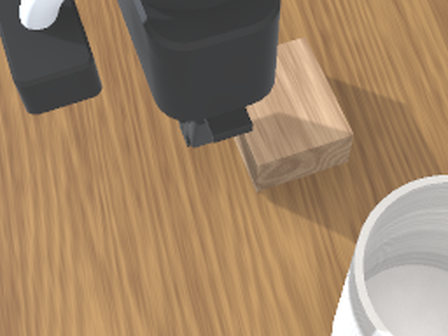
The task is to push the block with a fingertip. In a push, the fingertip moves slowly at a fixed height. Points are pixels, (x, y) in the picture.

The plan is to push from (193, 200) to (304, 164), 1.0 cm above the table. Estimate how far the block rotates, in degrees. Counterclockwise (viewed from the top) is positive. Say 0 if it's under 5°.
38
